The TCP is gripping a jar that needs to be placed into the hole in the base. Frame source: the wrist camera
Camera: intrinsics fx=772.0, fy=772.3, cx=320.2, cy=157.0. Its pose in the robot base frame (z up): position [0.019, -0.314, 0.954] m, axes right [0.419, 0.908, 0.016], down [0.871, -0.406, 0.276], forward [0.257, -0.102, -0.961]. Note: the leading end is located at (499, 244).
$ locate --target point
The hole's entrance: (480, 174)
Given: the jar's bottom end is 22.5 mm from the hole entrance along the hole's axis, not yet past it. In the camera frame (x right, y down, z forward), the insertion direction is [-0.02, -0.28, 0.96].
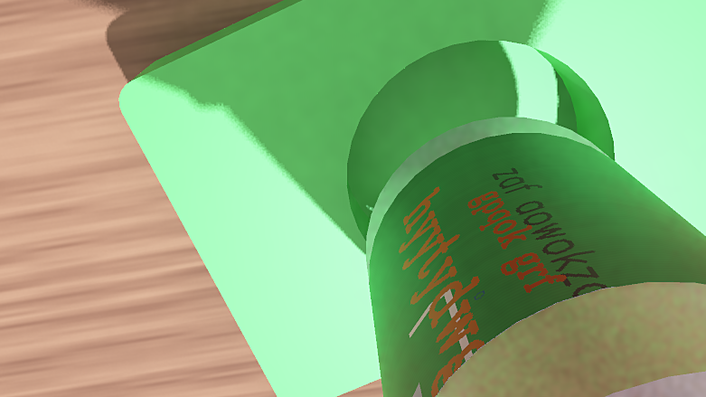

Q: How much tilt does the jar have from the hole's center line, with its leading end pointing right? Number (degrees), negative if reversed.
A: 1
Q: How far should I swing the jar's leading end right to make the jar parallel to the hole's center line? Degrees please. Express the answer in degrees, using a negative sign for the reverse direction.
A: -1
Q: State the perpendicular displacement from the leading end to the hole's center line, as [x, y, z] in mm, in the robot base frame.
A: [-7.3, 4.0, 0.0]
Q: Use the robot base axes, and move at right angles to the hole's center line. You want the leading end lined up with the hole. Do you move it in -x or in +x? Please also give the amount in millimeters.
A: -x, 7 mm
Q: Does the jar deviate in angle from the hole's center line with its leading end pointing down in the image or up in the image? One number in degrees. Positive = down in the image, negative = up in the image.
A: -1
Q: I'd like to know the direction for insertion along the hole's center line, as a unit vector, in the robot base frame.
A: [0.00, 0.00, -1.00]
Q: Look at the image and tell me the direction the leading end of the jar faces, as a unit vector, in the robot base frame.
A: [-0.01, 0.02, -1.00]
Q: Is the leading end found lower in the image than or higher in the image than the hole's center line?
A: Lower
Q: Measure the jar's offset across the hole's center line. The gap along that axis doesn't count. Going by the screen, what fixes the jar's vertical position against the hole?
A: Bring it higher
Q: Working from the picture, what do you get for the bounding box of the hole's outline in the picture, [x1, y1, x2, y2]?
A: [346, 40, 614, 296]
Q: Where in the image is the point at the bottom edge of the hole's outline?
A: (473, 297)
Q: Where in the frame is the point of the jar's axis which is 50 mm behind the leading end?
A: (573, 380)
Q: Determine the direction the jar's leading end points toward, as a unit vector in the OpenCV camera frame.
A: [0.00, -0.29, 0.96]
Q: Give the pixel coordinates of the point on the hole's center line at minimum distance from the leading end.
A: (504, 207)
